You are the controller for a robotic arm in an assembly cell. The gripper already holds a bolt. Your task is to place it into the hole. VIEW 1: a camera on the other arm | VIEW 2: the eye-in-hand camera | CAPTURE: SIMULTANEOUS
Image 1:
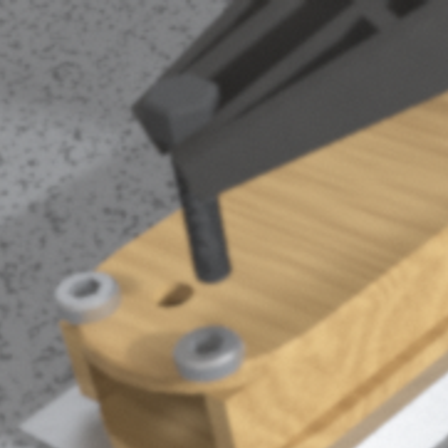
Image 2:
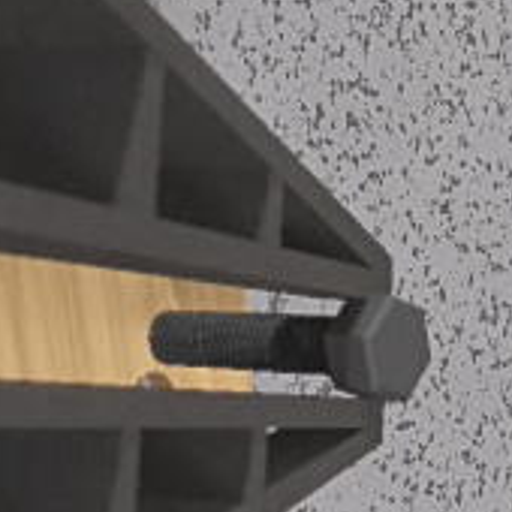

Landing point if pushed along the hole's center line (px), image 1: [220, 305]
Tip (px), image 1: [213, 273]
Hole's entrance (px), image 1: [172, 294]
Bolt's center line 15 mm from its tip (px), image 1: [188, 144]

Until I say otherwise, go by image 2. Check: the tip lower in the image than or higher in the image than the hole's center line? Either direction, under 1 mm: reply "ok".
Higher
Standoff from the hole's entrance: 3.9 mm
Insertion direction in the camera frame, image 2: [-0.77, -0.12, 0.63]
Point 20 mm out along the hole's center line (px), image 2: [367, 443]
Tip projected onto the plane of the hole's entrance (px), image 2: [127, 331]
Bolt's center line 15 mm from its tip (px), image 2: [333, 345]
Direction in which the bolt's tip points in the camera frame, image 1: [0.10, 0.66, 0.74]

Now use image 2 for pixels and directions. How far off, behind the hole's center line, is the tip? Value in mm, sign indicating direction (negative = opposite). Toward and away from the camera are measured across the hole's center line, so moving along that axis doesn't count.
-3.6

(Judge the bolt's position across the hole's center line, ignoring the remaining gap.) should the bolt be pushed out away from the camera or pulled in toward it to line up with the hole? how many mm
pushed out away from the camera, 3.6 mm
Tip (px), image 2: [166, 337]
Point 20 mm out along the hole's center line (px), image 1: [130, 120]
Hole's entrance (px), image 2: [151, 402]

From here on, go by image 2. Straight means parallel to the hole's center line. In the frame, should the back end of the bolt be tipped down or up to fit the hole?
down
